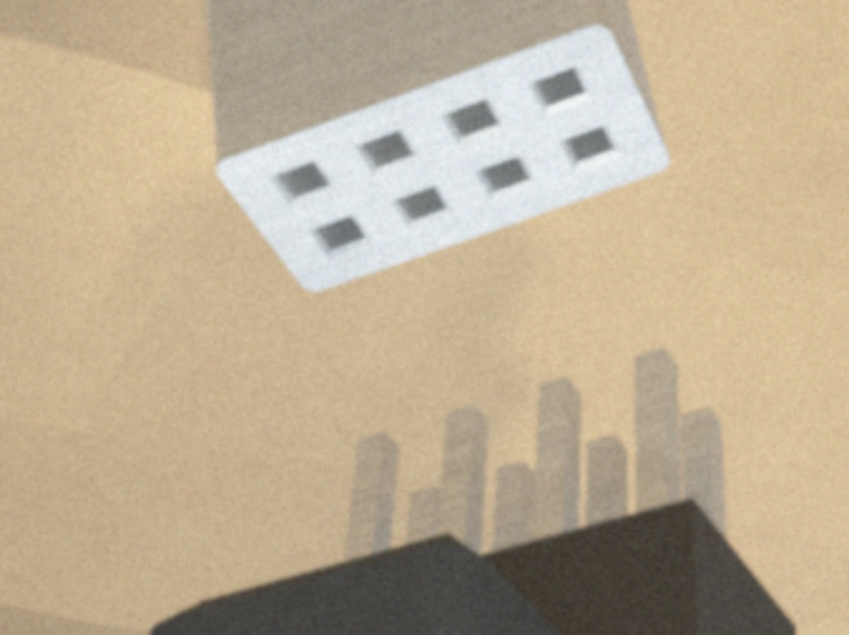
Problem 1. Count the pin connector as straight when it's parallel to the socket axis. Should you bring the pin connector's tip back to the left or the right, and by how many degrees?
The left, 10.0°
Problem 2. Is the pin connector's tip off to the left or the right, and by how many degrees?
The right, 10.0°
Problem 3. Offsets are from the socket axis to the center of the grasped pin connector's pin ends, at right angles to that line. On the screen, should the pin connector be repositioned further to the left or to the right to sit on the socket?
It should be repositioned further to the left.
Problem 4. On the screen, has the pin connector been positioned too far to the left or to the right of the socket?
It has been positioned too far to the right.
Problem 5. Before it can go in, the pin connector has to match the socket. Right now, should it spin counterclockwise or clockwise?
clockwise
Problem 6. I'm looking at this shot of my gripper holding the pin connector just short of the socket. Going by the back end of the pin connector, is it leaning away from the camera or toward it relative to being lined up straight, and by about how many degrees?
Toward the camera, 2.6°
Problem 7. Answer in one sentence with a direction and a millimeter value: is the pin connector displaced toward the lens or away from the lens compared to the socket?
It is displaced 0.6 mm toward the lens.
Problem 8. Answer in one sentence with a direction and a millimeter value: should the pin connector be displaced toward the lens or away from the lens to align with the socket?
It should be displaced 0.6 mm away from the lens.
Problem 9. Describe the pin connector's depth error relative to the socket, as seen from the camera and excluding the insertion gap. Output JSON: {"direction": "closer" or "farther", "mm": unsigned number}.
{"direction": "closer", "mm": 0.6}
